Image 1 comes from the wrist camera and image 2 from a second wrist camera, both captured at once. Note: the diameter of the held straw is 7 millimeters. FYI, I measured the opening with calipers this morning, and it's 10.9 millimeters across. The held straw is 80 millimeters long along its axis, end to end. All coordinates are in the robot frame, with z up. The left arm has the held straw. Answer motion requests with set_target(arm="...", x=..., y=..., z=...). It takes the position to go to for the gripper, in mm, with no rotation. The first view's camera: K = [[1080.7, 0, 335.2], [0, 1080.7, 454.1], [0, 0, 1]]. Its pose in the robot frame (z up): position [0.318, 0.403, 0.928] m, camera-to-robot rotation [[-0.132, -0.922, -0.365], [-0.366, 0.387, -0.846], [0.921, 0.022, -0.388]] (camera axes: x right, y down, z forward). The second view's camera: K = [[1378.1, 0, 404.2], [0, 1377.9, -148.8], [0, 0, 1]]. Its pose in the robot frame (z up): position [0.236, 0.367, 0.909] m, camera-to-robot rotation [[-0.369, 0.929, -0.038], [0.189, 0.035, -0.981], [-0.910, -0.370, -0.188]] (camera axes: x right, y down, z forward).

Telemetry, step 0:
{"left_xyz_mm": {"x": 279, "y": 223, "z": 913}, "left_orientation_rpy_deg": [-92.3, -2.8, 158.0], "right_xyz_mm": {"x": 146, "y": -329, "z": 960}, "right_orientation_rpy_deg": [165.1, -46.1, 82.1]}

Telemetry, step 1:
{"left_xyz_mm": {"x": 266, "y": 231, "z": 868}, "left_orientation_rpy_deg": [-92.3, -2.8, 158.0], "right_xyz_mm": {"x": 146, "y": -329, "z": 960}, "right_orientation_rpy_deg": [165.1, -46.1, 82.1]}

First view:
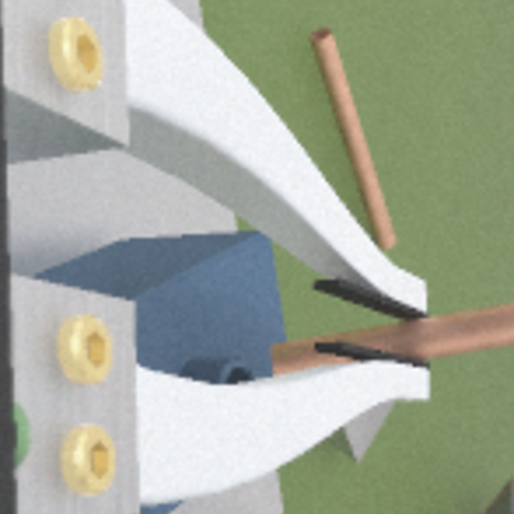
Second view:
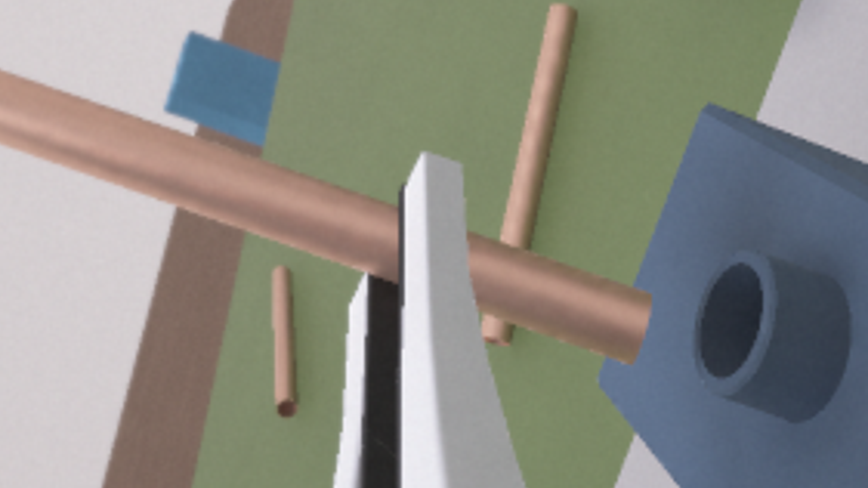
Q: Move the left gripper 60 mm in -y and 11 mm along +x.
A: set_target(arm="left", x=277, y=171, z=868)

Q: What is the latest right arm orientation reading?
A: [165.1, -46.1, 82.1]
